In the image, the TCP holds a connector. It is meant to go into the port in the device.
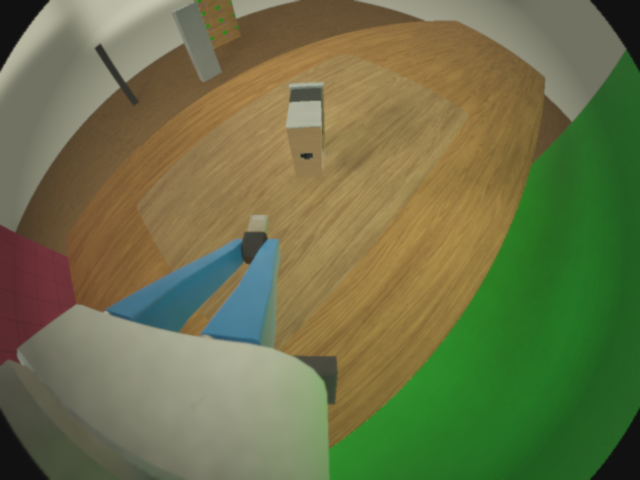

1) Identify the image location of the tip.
(260, 217)

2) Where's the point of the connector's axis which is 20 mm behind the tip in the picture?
(255, 243)

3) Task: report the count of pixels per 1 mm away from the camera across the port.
0.7

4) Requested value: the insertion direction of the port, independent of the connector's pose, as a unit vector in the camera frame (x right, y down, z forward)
[0.00, -0.94, 0.33]

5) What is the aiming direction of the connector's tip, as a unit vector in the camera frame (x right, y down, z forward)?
[0.01, -0.86, 0.51]

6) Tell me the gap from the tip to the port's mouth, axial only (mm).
79

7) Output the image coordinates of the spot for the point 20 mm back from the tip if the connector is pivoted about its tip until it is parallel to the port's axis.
(257, 246)

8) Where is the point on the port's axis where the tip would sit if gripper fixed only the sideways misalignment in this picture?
(303, 233)

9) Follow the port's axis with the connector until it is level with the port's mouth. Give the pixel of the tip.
(272, 133)

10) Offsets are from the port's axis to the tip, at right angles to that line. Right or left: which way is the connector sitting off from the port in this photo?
left

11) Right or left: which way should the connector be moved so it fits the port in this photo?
right

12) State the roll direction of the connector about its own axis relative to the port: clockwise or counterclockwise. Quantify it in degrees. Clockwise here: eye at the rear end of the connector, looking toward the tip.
Can't tell exactly from this view: somewhere between 23 degrees clockwise and 5 degrees counterclockwise. A closer look or another angle would help.

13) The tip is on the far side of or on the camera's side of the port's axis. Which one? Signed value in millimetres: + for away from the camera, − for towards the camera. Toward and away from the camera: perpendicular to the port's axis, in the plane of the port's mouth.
-26

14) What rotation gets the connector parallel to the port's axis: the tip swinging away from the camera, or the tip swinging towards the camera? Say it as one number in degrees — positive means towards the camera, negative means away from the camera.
11

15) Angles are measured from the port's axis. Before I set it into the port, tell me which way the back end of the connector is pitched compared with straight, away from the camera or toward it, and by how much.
Toward the camera by 11°
